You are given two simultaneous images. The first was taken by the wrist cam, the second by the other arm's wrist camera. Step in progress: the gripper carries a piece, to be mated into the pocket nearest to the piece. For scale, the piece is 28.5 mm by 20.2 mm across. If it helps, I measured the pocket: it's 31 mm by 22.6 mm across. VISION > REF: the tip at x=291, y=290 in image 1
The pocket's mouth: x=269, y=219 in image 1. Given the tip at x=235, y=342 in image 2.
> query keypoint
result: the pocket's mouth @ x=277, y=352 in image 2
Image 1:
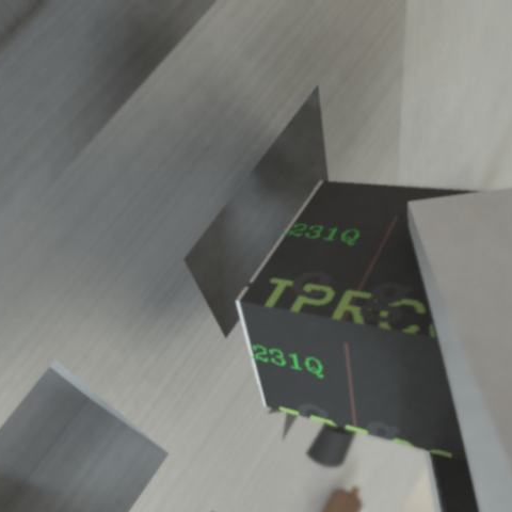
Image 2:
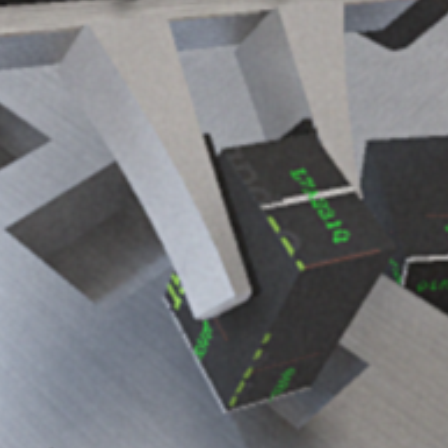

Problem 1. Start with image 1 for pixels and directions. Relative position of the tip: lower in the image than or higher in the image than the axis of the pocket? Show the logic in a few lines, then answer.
Tip at x=291, y=290, pocket at x=269, y=219
Gap along the axis ≈ 5.8 mm
Pushed straight in, it lands at x=259, y=274
Its miss has a component of 53.7 px toward the bottom of the picture
Scale that way ≈ 6.81 px/mm
Offset = 53.7 / 6.81 = 7.9 mm
So: lower
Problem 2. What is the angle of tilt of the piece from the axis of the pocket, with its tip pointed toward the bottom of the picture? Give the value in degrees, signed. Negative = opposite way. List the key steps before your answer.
Tip at x=291, y=290
10 mm back along its center line: x=357, y=300
If it were straight, that would be at x=351, y=318
The difference has a component of 18.6 px toward the top of the picture
At about 7.15 px/mm, that's 18.6 / 7.15 = 2.6 mm
Its tail end leans asin(2.6 / 10) = 15° that way, so its tip points toward the bottom of the picture
So: +15
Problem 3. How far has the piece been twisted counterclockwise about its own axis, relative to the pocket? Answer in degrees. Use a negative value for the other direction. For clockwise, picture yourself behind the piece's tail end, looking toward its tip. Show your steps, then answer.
Across its tip, its midline runs from x=281, y=233 to x=300, y=338
Matched to the pocket, that would run from x=272, y=250 to x=307, y=323
So it's rolled about 18° clockwise
So: -18
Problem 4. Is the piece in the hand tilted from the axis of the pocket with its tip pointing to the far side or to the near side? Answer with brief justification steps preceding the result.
If it were straight, the piece would be seen about 69° from end-on
It's seen about 67° from end-on
Its tail end leans 69 - 67 = 2° to the near side, so its tip points to the far side
So: far side
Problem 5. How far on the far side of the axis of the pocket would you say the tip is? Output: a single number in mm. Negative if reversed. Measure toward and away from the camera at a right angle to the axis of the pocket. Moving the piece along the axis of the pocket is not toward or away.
+5.0
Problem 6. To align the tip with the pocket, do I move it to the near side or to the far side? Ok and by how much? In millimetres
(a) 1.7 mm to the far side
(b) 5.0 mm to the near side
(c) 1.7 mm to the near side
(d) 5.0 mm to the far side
b
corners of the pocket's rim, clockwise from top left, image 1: x=318, y=84, x=329, y=191, x=225, y=339, x=183, y=259
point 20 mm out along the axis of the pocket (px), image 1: x=398, y=274
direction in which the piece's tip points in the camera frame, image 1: [-0.86, -0.17, 0.48]
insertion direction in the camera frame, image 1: [-0.80, -0.42, 0.44]
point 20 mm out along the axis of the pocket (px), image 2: x=283, y=287
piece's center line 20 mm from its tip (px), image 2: x=265, y=282
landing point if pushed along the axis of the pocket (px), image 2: x=234, y=360
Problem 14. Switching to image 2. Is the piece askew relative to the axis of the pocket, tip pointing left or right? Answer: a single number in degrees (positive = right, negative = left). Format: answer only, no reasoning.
-15
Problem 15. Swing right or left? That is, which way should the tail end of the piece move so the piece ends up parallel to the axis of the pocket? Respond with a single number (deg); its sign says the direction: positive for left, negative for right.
+15
